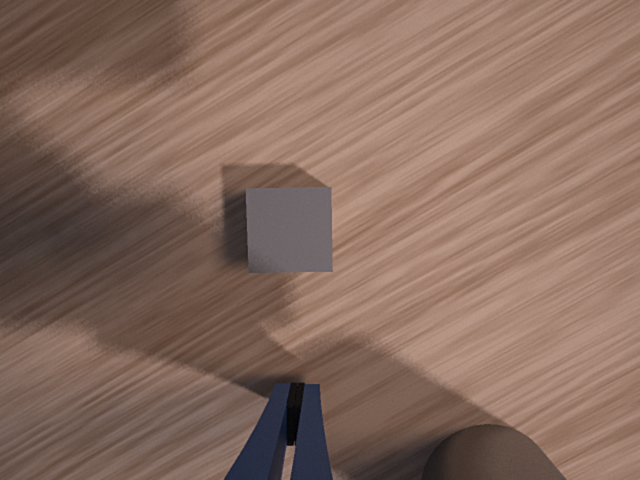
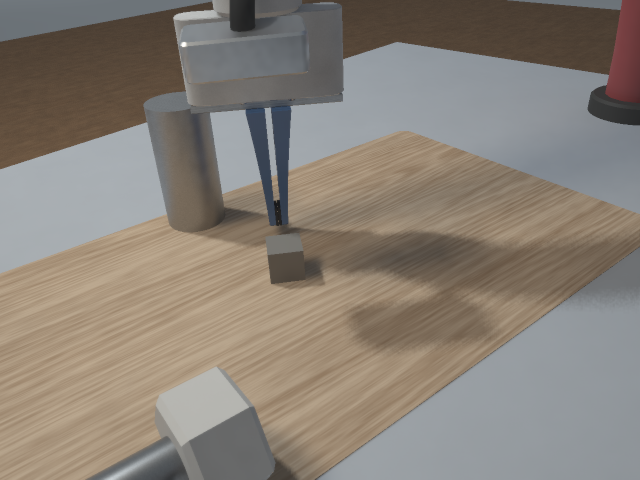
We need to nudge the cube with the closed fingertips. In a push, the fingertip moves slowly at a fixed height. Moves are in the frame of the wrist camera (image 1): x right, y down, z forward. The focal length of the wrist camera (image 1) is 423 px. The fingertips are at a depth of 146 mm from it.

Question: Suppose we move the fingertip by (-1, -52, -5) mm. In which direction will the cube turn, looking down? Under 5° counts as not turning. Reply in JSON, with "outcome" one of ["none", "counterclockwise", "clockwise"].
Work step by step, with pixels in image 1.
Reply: The push goes from (297, 400) to (294, 250).
In image 1, it goes mostly up.
The center of mass is at (293, 227).
The push's line passes through the center of mass.
Pushing up, through the center of mass, slides it with almost no turn.
Answer: {"outcome": "none"}

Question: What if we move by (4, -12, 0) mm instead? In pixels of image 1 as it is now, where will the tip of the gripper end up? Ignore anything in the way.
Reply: (308, 365)

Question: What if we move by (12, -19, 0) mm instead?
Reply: (333, 346)

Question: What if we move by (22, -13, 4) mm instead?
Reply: (359, 358)
